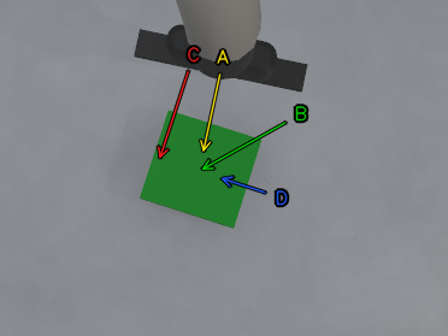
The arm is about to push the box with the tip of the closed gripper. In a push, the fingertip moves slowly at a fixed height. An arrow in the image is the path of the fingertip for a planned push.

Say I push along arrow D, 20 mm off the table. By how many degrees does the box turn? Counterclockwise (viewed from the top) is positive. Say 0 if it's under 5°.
0
